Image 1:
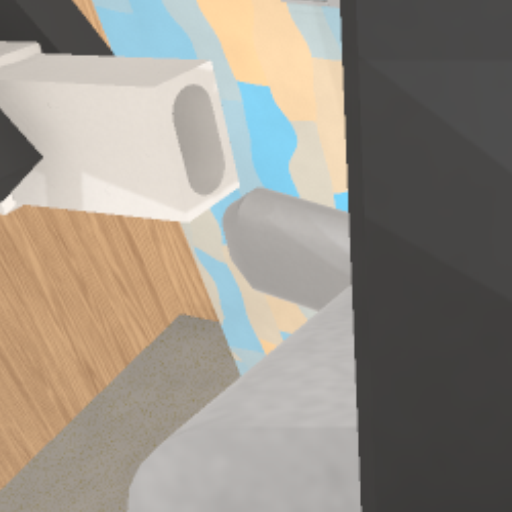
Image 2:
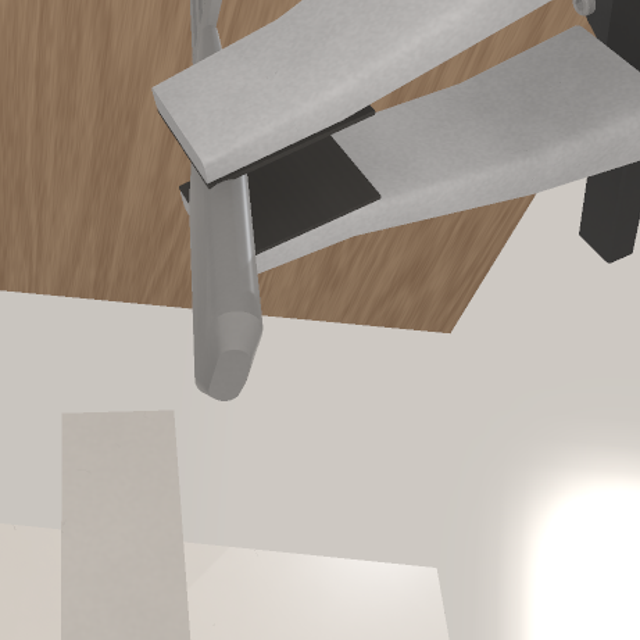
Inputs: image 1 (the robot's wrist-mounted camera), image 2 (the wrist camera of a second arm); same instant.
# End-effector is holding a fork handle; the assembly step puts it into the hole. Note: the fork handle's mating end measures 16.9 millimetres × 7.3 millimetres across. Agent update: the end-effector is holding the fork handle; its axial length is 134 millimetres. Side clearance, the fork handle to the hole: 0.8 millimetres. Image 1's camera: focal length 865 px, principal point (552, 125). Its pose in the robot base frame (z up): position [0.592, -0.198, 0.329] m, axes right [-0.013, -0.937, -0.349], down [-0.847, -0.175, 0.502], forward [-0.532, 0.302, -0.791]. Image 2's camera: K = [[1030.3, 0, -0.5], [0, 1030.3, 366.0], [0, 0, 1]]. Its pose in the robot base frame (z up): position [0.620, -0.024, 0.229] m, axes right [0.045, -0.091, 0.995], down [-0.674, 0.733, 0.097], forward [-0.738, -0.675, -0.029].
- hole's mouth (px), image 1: (199, 140)
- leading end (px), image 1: (236, 232)
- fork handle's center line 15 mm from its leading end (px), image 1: (328, 261)
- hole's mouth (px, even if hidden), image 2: (119, 461)
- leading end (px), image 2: (229, 376)
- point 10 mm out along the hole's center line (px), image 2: (117, 396)
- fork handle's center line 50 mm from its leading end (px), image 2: (215, 170)
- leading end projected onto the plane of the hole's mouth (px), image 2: (241, 484)
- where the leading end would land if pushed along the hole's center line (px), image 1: (138, 221)
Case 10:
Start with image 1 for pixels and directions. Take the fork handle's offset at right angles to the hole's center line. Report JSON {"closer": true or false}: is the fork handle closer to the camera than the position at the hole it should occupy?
{"closer": true}
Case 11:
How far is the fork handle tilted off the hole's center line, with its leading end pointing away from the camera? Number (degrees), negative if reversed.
-2
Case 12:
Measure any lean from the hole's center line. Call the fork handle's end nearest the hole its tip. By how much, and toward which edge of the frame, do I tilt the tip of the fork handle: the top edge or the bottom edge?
10° toward the bottom edge
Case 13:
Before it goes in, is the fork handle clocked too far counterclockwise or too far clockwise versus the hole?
counterclockwise
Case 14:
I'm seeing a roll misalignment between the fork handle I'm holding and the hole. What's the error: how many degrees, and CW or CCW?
9° CCW
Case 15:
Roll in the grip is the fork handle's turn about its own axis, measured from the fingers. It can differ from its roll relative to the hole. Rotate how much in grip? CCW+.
-22°
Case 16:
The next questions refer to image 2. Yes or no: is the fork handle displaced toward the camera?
No
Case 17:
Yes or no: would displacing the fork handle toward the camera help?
Yes
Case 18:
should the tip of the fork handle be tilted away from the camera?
yes
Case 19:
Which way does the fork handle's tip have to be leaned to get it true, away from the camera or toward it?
Away
